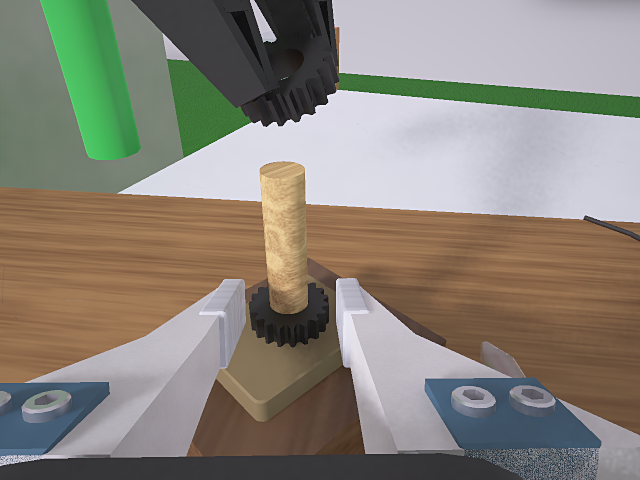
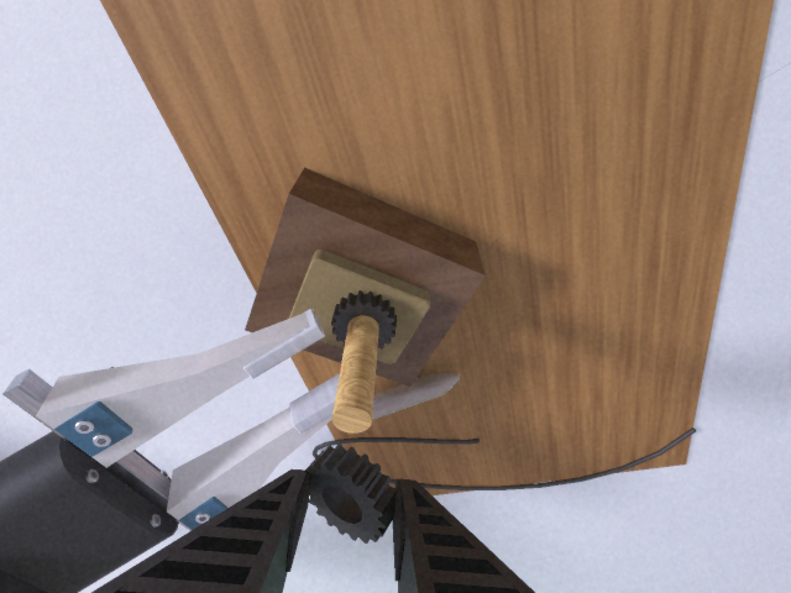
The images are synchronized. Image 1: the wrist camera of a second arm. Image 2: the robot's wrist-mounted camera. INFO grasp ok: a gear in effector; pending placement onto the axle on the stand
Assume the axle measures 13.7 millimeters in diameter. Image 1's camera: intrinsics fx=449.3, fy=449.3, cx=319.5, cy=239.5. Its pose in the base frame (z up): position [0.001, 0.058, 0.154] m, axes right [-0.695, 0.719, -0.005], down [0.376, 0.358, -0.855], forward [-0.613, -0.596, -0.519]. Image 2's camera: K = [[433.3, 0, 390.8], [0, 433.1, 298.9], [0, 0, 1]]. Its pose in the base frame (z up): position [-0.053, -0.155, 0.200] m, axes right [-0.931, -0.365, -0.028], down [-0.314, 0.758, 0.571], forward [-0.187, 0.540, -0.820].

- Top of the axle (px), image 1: (282,169)
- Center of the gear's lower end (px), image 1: (289,91)
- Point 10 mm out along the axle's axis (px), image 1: (280,137)
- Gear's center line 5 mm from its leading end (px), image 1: (283,76)
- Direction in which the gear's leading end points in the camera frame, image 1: [0.28, 0.55, 0.78]
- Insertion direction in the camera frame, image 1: [0.00, 0.85, 0.52]
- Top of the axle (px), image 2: (351,420)
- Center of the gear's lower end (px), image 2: (357,482)
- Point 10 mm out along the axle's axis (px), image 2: (348,445)
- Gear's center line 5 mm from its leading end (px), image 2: (348,495)
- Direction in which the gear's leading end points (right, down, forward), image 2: [0.48, -0.41, 0.77]
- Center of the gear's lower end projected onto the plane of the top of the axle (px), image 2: (363,423)
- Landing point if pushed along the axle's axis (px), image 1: (292,165)
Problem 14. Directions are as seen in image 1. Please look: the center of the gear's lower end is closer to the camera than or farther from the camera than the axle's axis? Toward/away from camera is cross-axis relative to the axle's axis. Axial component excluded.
Farther
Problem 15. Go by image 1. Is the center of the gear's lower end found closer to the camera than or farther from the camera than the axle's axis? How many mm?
Farther, 2.8 mm
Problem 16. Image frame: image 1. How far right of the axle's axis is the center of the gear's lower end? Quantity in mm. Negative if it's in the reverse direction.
3.2
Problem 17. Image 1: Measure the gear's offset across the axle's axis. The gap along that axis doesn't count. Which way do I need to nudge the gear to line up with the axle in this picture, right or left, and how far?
Left, 3.2 mm
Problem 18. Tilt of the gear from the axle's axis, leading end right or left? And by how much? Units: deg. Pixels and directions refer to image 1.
Right, 18°
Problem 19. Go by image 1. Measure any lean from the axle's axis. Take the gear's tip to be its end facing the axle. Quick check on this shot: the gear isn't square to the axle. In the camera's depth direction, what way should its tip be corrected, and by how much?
Toward the camera, 22°
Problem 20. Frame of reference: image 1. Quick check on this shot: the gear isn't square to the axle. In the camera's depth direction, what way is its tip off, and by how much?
Away from the camera, 22°
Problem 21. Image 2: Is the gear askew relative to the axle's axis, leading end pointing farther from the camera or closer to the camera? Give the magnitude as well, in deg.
Farther, 3°
